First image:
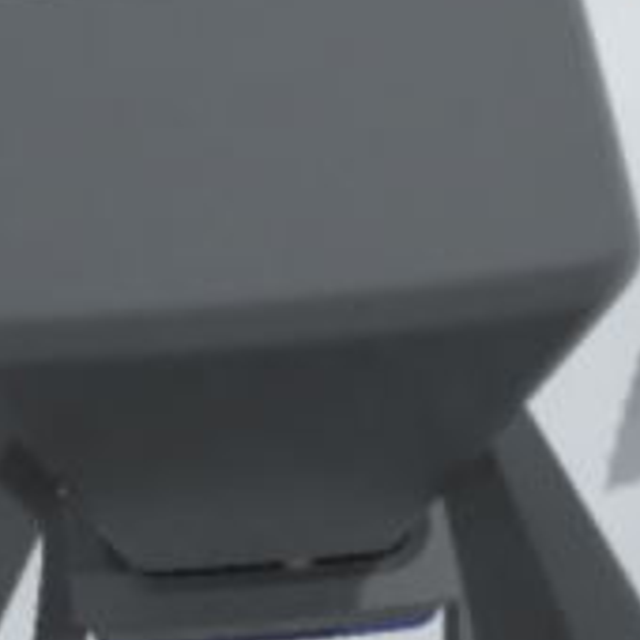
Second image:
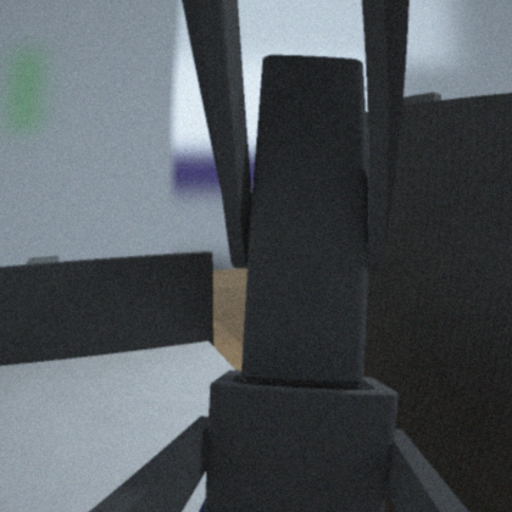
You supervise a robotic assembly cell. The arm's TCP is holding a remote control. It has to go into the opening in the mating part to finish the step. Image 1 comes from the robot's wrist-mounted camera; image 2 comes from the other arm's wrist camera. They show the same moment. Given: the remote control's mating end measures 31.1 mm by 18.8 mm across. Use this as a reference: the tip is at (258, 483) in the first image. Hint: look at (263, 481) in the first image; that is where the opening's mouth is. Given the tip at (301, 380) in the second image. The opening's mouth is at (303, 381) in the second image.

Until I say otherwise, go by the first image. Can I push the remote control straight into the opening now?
Yes. It's lined up and straight, so guide it straight in.
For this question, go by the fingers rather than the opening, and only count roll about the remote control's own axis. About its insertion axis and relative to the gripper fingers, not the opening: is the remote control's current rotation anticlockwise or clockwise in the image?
anticlockwise
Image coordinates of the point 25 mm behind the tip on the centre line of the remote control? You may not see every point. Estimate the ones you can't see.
(260, 441)
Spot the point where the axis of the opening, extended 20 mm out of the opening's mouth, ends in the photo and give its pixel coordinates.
(267, 448)
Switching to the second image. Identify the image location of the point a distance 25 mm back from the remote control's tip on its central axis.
(306, 288)
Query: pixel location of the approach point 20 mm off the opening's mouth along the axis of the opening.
(307, 307)
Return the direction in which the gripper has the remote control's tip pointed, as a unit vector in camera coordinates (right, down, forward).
[-0.06, 0.99, -0.11]
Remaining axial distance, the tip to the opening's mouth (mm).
0.2 mm
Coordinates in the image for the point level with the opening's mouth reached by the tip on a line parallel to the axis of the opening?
(301, 381)
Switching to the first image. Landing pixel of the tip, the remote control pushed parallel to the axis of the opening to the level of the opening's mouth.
(258, 483)
